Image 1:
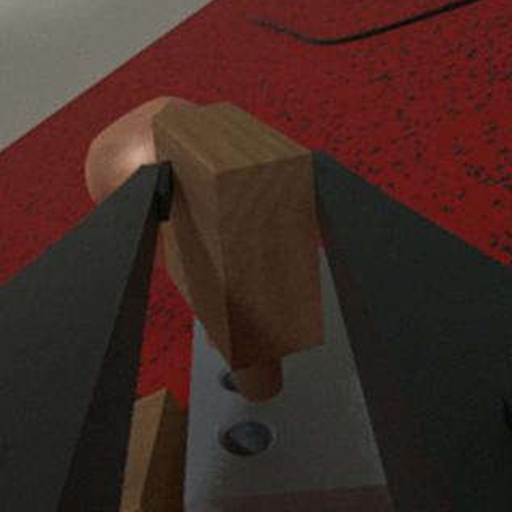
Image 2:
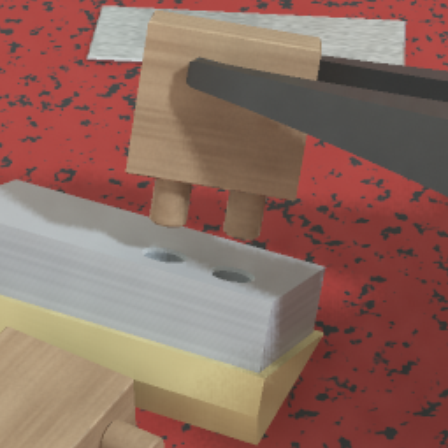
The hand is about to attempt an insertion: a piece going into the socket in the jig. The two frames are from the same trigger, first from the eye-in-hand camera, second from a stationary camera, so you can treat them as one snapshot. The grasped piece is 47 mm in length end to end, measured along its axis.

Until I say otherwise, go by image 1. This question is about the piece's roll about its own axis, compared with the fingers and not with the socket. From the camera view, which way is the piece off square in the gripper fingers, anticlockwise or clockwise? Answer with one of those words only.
anticlockwise
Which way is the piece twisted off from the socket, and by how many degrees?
Counterclockwise, 20°
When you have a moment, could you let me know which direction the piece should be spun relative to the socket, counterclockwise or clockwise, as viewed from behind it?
Clockwise
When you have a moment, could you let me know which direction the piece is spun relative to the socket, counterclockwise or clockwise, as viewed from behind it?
Counterclockwise
